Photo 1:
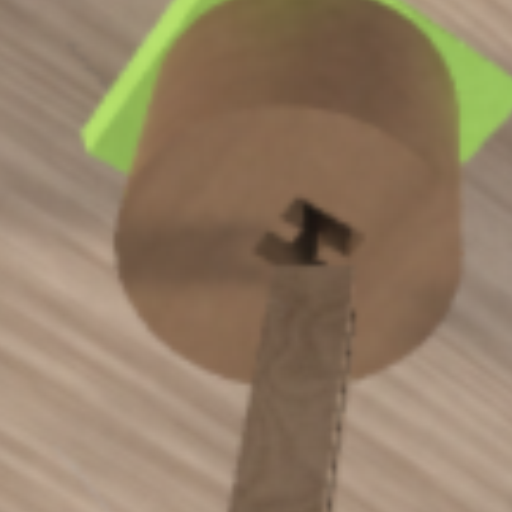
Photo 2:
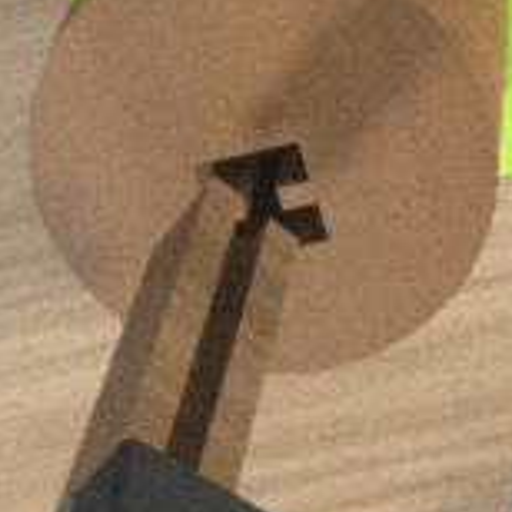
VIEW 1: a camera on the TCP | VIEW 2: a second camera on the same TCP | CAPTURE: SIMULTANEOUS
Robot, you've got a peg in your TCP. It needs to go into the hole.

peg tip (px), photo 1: (315, 295)
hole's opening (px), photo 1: (308, 244)
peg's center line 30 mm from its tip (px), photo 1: (287, 480)
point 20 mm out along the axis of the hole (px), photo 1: (298, 347)
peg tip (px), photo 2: (225, 244)
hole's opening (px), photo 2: (260, 203)
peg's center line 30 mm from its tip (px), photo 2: (171, 417)
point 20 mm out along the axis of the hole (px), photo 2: (233, 320)
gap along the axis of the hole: 8 mm
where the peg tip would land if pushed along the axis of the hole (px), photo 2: (236, 201)
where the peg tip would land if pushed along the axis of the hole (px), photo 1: (319, 256)
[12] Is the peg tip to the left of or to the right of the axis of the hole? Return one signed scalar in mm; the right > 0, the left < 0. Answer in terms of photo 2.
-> -2
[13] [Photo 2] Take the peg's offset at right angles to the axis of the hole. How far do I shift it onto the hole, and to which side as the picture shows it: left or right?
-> 2 mm to the right
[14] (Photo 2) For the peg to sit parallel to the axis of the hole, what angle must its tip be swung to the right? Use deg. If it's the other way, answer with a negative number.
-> -1
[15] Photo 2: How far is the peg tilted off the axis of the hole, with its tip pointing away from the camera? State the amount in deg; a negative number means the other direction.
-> 3
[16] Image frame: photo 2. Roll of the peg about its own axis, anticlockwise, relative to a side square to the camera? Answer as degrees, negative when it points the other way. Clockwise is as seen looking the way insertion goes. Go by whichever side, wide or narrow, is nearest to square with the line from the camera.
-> -20
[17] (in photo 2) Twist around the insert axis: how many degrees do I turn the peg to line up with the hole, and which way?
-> 36°, clockwise
